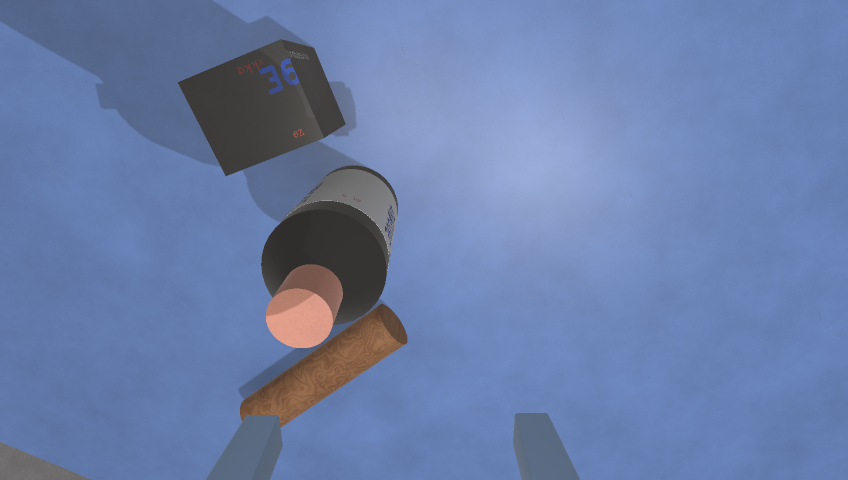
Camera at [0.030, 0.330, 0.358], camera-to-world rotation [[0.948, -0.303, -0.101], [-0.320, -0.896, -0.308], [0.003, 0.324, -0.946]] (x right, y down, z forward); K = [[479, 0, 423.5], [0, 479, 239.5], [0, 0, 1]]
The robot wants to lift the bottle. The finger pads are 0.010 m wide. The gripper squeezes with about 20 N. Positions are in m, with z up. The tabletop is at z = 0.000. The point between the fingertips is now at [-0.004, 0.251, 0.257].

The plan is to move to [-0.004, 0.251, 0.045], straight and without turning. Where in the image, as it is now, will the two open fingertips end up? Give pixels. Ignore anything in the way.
[368, 211] and [457, 210]

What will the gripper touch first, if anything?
The bottle

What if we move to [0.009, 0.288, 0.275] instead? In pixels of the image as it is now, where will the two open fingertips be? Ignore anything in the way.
[239, 331] and [546, 329]
